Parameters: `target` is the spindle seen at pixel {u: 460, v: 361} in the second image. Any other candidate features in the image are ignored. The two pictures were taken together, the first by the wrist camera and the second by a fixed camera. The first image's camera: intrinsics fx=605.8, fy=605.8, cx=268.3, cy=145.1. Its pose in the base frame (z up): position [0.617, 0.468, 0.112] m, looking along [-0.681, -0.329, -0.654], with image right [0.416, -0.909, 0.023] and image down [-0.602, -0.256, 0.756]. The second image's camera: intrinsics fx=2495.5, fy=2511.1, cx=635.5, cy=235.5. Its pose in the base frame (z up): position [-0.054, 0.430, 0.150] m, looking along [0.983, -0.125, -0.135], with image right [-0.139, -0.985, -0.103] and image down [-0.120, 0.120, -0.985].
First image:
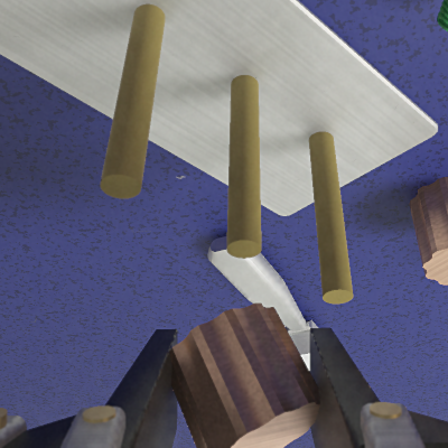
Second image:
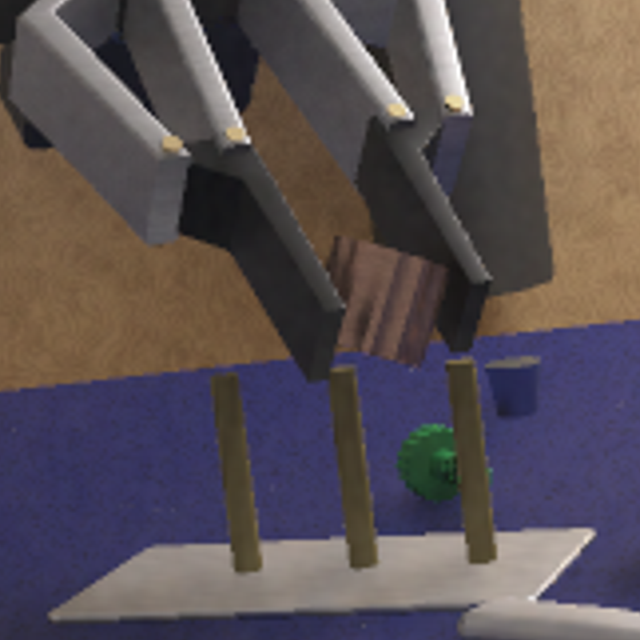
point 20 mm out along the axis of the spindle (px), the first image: (347, 388)
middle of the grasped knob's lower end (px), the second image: (363, 352)

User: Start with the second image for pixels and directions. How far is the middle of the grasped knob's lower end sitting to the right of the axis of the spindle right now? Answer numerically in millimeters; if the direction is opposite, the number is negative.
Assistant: -21.3
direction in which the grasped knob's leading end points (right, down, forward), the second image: [-0.28, 0.96, -0.09]

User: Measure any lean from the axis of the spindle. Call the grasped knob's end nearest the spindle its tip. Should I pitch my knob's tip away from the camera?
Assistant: Yes.
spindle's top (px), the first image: (337, 297)
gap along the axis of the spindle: 7.6 mm
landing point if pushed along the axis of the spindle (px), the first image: (223, 308)
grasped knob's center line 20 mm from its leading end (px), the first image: (263, 426)
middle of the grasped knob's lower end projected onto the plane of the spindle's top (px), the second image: (367, 385)

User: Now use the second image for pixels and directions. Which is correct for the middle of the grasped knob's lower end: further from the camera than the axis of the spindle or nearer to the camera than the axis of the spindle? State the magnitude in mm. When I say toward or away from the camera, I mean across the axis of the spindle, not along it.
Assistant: nearer, 15.4 mm

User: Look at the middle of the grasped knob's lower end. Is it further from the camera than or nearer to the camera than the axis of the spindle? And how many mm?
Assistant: nearer, 15.4 mm
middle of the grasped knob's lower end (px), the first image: (222, 340)
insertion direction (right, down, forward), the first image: [-0.02, -0.76, 0.65]
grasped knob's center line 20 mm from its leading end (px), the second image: (389, 265)

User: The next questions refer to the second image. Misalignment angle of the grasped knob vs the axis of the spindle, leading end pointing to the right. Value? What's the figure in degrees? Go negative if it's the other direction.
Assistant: -23

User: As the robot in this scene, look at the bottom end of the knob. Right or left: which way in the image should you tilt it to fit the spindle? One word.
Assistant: right

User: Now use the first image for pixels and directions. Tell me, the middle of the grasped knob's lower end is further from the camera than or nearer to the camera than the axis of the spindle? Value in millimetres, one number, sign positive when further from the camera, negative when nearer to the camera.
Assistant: 3.5

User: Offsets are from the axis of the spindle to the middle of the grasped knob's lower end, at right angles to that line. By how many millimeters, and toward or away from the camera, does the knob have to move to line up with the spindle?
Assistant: 3.5 mm toward the camera.
